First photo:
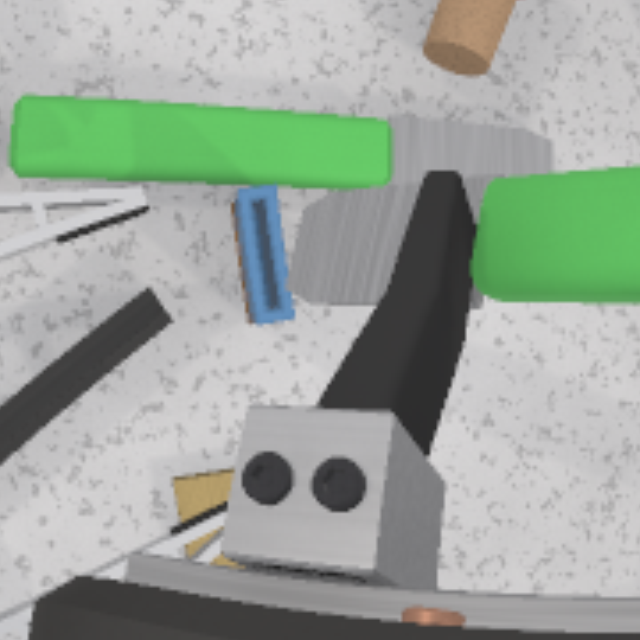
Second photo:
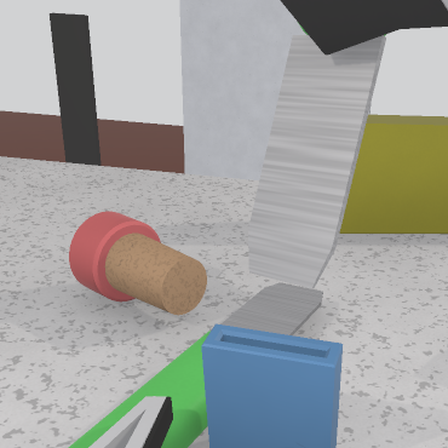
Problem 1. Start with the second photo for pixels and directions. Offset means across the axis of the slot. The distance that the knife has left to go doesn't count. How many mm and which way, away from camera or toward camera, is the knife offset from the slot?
4.5 mm away from the camera.

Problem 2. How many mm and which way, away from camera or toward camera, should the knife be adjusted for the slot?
4.5 mm toward the camera.

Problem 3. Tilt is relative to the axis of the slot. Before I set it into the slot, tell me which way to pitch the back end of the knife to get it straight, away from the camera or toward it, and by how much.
Toward the camera by 29°

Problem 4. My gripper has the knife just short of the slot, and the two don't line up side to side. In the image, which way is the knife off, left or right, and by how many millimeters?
Right, 1.6 mm

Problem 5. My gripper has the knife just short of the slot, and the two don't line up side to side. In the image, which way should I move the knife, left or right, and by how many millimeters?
Left, 1.6 mm

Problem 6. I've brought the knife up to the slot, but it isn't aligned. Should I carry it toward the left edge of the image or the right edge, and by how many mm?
The left edge, 1.6 mm

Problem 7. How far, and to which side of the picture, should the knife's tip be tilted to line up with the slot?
13° to the right

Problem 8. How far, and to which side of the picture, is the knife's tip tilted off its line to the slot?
13° to the left
